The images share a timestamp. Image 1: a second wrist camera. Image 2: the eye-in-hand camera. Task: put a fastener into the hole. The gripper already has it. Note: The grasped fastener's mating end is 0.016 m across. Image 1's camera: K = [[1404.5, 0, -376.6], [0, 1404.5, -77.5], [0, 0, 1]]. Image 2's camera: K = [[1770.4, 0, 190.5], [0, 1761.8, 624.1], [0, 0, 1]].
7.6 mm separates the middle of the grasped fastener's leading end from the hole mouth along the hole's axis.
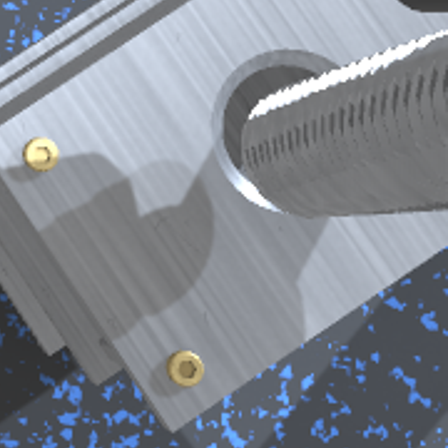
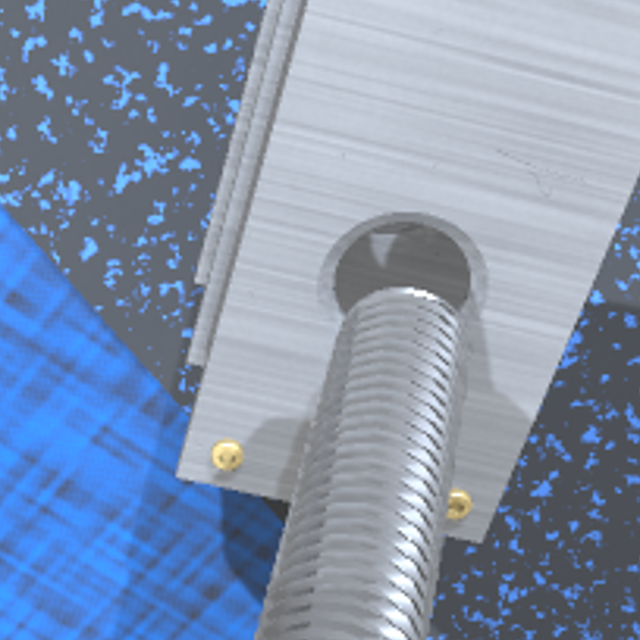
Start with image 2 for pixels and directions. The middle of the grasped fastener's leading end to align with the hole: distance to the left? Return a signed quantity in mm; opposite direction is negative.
-0.3
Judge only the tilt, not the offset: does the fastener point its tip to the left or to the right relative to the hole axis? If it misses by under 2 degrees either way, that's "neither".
Right
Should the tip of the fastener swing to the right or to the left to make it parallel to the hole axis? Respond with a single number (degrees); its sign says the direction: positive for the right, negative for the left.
-9
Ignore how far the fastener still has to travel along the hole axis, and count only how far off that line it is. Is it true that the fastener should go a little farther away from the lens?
No
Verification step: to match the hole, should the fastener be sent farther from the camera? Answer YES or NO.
NO
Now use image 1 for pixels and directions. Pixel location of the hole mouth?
x=293, y=131
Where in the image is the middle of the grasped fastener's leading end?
x=307, y=150
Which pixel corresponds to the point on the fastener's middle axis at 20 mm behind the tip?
x=372, y=137
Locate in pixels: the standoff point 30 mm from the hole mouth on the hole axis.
x=427, y=137
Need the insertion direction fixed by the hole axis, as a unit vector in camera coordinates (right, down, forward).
[0.02, 0.13, 0.99]
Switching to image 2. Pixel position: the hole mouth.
x=402, y=289
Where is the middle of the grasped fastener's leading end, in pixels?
x=404, y=343
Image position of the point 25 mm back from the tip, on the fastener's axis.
x=378, y=464
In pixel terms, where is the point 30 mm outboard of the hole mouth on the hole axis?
x=415, y=428
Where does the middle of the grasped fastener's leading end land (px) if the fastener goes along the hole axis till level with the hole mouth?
x=401, y=311
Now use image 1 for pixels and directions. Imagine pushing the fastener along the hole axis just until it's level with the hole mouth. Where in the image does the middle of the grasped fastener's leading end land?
x=278, y=148
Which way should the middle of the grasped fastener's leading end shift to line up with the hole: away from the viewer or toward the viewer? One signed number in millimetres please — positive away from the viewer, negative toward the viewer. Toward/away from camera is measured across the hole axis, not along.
+1.8
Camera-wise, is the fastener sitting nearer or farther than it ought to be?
nearer
